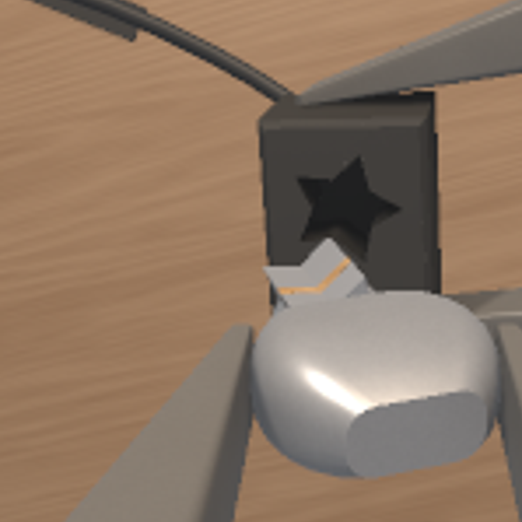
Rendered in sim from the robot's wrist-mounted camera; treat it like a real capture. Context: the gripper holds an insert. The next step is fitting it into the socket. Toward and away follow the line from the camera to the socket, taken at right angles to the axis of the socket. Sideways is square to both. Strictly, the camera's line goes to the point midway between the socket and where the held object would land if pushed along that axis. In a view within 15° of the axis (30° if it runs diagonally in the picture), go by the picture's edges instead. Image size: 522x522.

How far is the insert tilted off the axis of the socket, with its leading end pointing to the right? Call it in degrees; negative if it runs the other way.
-26

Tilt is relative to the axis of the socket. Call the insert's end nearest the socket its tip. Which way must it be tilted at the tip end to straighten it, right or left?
right

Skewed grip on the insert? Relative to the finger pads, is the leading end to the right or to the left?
left

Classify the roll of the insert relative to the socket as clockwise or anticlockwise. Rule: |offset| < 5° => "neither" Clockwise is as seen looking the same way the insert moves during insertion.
neither

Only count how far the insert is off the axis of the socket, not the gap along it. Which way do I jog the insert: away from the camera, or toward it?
away
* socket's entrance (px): (344, 209)
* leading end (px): (310, 292)
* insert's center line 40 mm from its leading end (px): (405, 418)
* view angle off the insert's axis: 29°
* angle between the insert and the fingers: 20°
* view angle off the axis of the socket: 19°
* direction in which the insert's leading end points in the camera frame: [-0.28, -0.27, 0.92]
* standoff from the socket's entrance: 51.1 mm
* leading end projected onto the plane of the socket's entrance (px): (355, 199)
